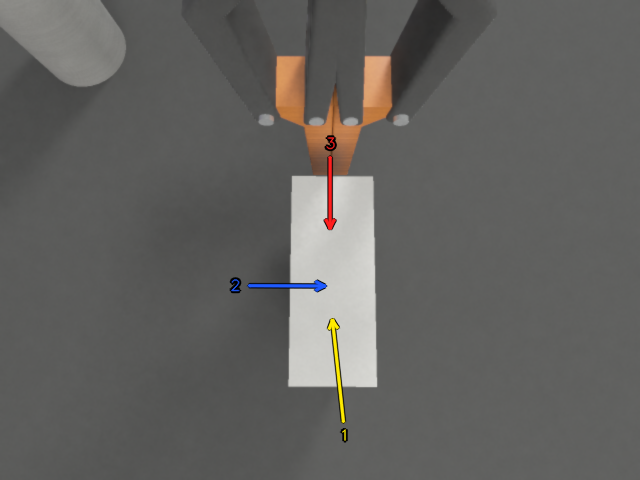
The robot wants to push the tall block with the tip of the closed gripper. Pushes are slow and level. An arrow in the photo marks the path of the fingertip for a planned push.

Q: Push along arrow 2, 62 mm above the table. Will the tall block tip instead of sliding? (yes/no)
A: yes
